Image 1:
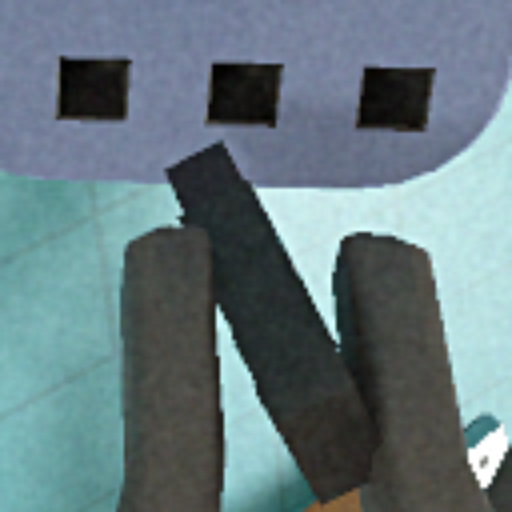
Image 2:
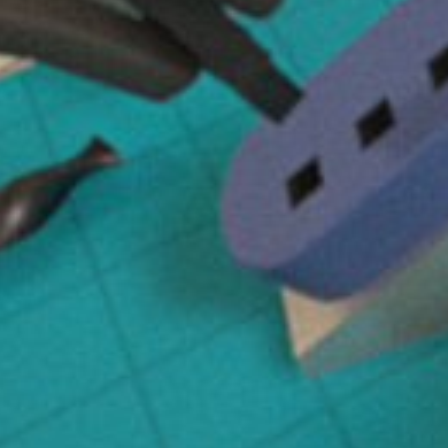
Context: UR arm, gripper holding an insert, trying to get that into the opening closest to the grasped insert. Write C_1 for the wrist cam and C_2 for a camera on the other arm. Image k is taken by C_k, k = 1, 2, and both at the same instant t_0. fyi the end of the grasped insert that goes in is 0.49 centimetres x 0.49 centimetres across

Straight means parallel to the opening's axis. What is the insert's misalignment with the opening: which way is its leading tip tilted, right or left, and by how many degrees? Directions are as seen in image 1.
Left, 9.6 degrees
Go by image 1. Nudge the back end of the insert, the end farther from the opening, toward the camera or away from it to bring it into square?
Toward the camera
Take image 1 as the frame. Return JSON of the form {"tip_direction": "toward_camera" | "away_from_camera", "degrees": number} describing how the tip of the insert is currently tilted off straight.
{"tip_direction": "toward_camera", "degrees": 2.5}
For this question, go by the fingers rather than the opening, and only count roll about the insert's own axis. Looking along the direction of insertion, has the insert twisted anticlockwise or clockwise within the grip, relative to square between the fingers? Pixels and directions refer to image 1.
anticlockwise
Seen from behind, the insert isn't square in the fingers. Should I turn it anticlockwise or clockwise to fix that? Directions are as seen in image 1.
clockwise
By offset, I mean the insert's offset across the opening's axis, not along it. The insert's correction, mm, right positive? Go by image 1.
4 mm
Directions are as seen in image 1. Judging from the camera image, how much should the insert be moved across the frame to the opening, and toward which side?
4 mm toward the right
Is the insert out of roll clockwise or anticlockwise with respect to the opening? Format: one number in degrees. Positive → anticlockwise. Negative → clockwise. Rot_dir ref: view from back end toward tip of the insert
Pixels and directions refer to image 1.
29.0
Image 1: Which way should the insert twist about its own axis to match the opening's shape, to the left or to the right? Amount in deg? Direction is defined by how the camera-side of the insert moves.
right, 29.0°
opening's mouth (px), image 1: (243, 94)
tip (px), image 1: (205, 176)
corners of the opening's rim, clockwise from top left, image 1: (213, 64), (279, 66), (273, 124), (207, 122)
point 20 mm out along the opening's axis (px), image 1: (273, 234)
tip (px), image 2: (282, 104)
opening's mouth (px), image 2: (374, 123)
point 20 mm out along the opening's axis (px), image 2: (254, 45)
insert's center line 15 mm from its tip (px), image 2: (200, 28)
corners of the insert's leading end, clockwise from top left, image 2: (285, 82), (307, 94), (279, 126), (257, 113)
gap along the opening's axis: 12 mm
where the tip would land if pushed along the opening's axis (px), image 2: (351, 146)
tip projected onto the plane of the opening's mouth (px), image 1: (192, 99)
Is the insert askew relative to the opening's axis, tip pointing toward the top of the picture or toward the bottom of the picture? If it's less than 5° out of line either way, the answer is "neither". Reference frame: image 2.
down
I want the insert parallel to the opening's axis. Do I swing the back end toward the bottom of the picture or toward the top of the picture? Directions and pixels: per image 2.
down
